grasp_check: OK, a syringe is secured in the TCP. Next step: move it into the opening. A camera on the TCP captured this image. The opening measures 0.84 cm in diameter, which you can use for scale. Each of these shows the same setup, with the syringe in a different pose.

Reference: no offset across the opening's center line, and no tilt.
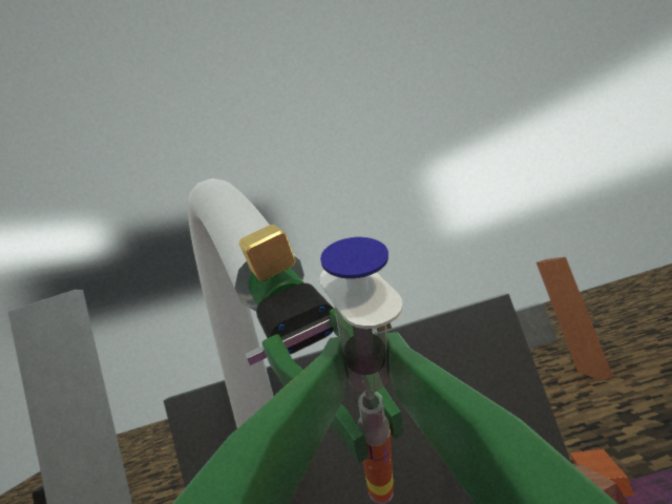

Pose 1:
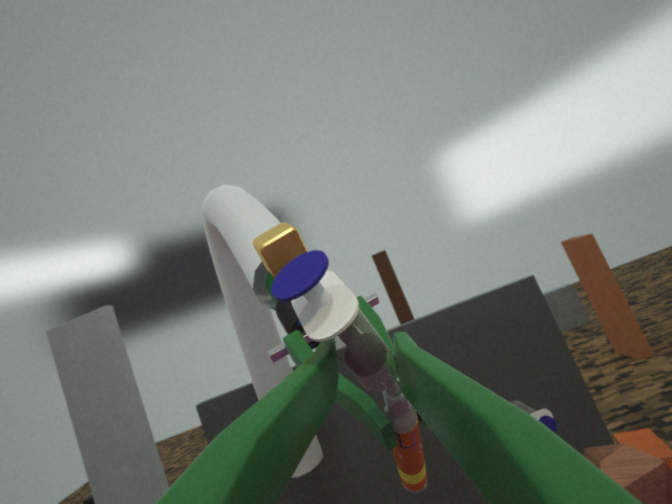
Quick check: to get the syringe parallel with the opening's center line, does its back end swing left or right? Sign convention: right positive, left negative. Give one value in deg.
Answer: 17.5
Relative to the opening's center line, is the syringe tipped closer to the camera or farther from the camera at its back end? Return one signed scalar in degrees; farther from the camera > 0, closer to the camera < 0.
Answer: -0.4
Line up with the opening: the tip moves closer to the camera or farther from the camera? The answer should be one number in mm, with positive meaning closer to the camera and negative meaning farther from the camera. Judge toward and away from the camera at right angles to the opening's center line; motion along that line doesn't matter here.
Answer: -1.7
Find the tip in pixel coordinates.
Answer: [395, 390]
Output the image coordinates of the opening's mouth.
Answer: [394, 387]

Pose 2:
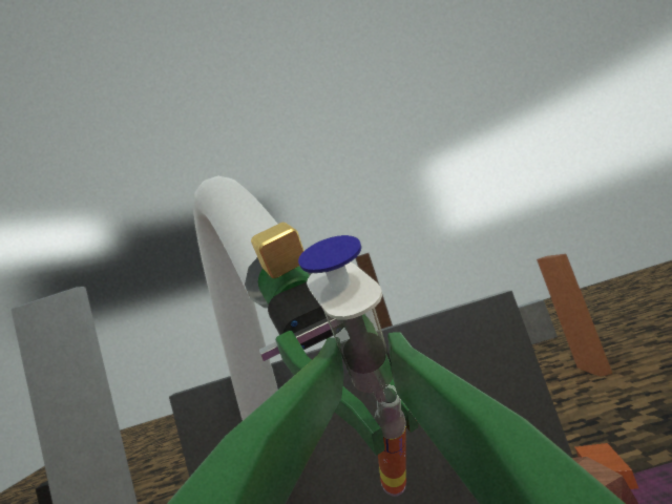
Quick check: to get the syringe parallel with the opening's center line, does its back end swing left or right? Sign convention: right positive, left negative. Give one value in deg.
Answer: 9.9
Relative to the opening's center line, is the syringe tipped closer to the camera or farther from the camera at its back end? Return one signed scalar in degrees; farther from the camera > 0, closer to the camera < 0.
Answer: 5.0
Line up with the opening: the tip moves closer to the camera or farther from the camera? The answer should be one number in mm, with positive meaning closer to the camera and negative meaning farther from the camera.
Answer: -6.2
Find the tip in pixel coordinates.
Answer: [380, 398]
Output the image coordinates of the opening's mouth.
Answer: [388, 395]

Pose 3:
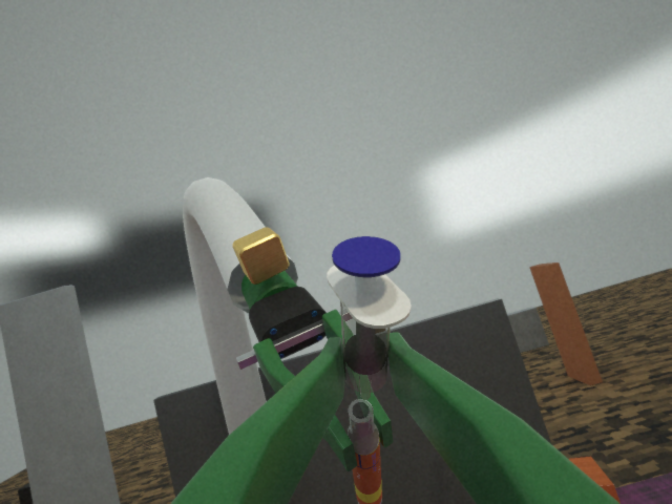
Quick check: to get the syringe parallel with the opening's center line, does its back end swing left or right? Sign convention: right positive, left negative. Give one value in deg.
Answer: -2.9
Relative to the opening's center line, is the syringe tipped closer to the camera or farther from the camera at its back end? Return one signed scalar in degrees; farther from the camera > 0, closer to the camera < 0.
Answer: 0.0
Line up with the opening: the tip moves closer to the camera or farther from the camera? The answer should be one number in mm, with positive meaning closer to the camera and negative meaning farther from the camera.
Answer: 3.0
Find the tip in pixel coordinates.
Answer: [365, 395]
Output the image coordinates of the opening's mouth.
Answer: [360, 410]

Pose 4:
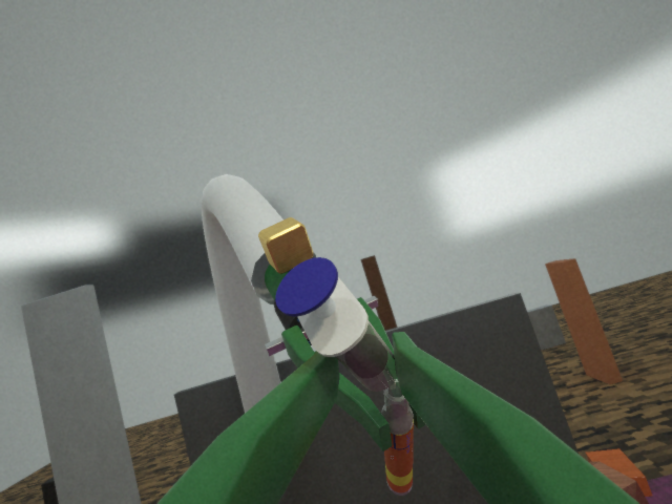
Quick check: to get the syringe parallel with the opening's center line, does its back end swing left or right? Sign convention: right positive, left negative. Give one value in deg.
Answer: 18.8
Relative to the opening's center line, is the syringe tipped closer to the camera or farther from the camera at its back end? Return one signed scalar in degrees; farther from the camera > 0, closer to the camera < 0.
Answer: -11.2
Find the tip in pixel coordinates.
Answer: [391, 385]
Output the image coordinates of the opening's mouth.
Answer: [396, 389]

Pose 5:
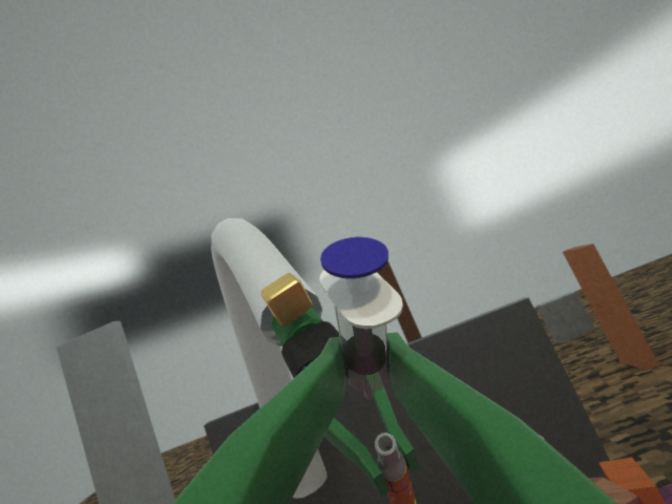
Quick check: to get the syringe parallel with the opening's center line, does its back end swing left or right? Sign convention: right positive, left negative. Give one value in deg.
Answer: -6.3
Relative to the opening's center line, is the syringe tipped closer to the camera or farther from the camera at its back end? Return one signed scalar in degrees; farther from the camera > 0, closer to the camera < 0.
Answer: -2.0
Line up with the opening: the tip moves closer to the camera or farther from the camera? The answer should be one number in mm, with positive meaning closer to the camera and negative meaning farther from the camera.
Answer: -1.1
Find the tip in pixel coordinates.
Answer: [370, 395]
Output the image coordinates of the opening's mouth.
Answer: [385, 443]

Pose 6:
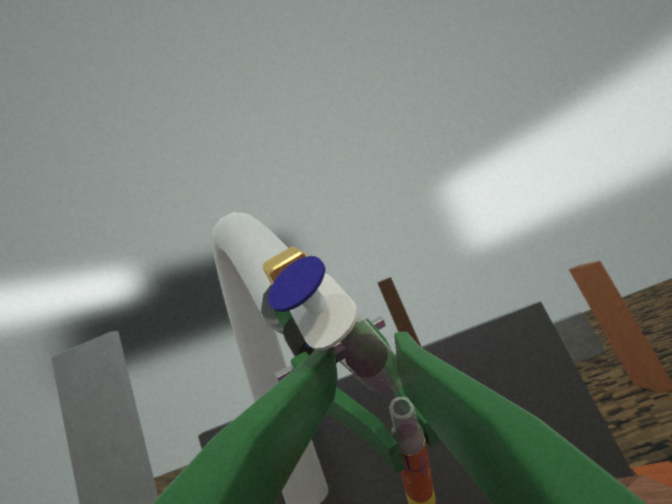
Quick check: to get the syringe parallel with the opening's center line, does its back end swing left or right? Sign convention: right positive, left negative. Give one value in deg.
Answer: 18.9
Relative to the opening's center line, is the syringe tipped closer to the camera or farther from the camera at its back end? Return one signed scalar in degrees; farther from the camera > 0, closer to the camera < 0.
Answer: -8.8
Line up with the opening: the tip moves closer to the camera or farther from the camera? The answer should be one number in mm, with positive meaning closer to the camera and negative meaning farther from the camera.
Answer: 2.7
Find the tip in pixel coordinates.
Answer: [396, 386]
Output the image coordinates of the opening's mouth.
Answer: [401, 407]

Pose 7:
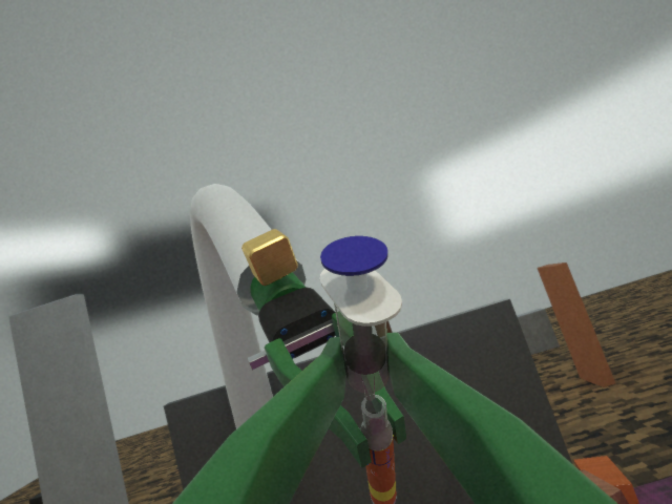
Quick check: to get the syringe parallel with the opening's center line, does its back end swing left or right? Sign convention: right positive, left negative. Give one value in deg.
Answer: 0.0
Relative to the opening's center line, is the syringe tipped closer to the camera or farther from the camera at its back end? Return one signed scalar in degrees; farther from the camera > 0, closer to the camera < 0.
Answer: 0.2
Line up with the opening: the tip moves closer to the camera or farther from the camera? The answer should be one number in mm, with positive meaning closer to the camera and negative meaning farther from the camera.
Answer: 0.5
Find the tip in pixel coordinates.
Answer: [370, 396]
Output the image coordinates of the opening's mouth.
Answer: [373, 405]
